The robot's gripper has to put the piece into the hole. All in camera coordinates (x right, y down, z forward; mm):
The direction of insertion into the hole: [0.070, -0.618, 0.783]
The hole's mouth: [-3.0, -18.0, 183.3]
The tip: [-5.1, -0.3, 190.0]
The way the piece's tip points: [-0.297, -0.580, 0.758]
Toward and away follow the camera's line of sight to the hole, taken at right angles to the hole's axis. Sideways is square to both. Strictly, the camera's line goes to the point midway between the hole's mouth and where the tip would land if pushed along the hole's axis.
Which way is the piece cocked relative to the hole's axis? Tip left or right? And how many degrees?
Left, 21°
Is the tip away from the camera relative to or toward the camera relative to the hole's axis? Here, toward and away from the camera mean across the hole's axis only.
Away
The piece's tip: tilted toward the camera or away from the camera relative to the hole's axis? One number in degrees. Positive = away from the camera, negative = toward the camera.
4
